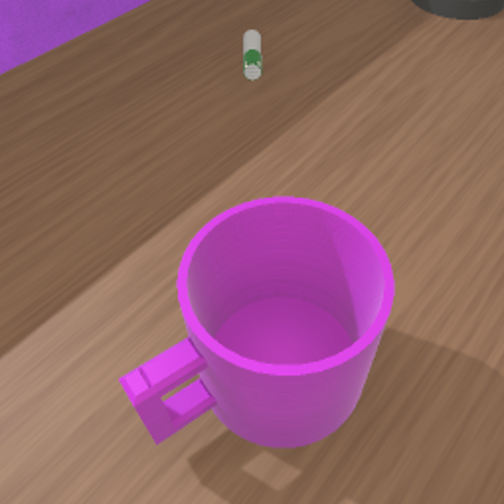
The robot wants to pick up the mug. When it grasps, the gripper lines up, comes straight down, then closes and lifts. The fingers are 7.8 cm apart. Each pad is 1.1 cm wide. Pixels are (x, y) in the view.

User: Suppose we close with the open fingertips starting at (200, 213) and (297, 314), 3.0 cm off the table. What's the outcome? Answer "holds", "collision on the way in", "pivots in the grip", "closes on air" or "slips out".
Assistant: holds
